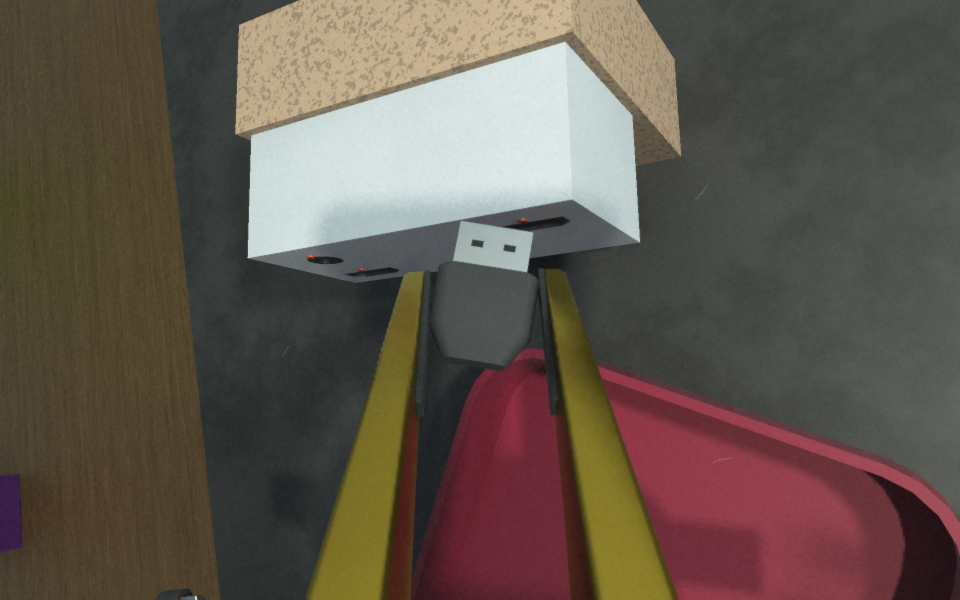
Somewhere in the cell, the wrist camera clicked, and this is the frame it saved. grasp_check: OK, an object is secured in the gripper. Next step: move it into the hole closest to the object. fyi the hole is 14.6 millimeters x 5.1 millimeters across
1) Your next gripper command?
Tilt the object's rear end 10° right and 11° farther from the camera, pivoting on its tip. Twist it 29° counterclockwise, as seen from its rear end. Move the object 7 mm right and 12 mm farther from the camera. Then guide it straight in.

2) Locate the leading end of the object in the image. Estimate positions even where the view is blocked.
[496, 230]

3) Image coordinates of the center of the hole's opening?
[533, 225]

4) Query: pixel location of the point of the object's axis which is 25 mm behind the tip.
[475, 353]

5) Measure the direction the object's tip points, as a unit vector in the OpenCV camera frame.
[0.17, -0.93, 0.34]

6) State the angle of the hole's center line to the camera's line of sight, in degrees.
75°

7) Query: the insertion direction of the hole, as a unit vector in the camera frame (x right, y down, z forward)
[-0.02, -0.99, 0.16]

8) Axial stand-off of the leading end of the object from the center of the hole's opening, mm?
4 mm

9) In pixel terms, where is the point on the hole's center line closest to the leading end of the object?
[534, 244]

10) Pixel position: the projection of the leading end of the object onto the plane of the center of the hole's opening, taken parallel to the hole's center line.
[496, 210]
